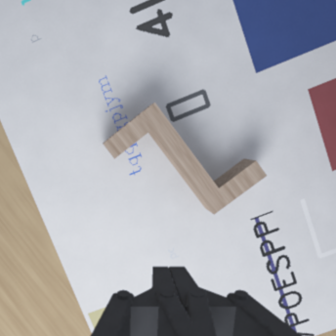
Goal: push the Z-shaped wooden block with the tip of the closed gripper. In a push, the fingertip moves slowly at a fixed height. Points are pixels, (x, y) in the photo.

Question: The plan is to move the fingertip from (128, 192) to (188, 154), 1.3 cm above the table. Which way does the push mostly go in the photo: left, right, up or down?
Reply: right

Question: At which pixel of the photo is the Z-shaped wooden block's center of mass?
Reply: (181, 158)

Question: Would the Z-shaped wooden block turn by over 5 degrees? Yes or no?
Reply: No
